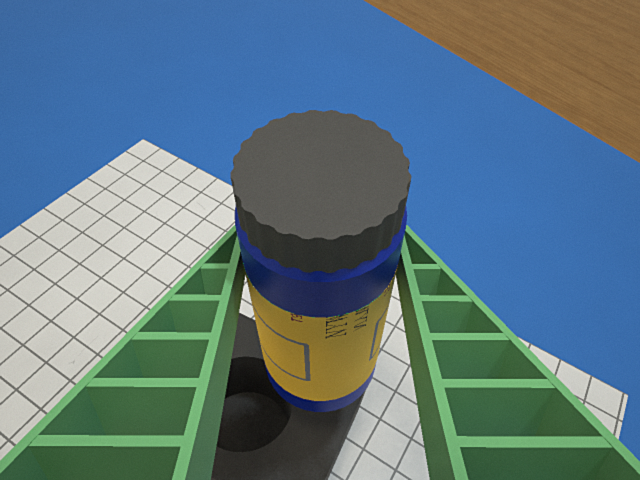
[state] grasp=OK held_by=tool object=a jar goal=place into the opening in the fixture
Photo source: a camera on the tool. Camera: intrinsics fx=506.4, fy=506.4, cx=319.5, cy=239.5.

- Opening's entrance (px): [243, 401]
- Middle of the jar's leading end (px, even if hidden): [320, 359]
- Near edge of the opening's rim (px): [238, 452]
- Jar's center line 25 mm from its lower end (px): [320, 328]
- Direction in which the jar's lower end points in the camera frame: [0.00, 0.60, 0.80]
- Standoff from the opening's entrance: 41 mm
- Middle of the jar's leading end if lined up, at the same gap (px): [240, 358]
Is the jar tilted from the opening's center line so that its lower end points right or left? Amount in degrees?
5 degrees right
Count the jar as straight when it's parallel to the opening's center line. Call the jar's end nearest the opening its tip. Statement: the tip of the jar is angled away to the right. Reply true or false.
true
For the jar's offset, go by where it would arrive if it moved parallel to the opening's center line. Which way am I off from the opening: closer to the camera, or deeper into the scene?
Deeper into the scene.
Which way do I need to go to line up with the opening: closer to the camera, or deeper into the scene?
Closer to the camera.
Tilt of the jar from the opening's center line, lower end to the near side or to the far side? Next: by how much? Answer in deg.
3 degrees to the far side
